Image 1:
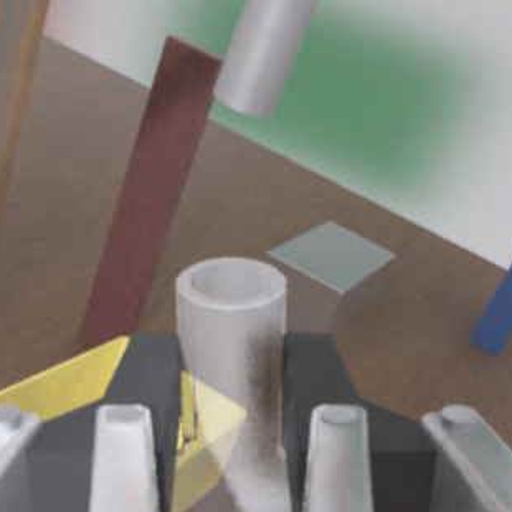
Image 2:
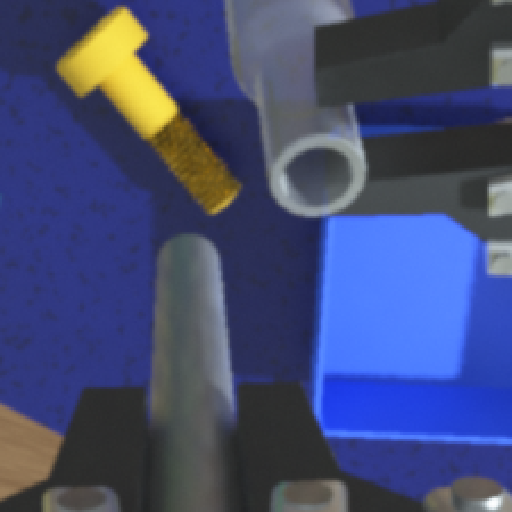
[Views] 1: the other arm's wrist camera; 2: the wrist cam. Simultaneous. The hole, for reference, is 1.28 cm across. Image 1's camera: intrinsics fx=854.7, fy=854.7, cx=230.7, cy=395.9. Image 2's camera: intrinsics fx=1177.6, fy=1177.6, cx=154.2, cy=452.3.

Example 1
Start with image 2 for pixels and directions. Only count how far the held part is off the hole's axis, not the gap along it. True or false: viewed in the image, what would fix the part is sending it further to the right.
True

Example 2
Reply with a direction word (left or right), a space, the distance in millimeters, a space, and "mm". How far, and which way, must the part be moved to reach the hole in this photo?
right 23.6 mm

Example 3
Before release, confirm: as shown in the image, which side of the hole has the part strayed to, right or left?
Left

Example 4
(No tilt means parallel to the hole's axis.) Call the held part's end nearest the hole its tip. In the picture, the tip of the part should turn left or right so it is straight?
right

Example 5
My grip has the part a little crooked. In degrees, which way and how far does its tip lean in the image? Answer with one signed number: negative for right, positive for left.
2°

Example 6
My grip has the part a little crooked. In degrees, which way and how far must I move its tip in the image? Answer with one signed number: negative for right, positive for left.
-2°

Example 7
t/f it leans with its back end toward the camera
true

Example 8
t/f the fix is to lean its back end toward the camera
false
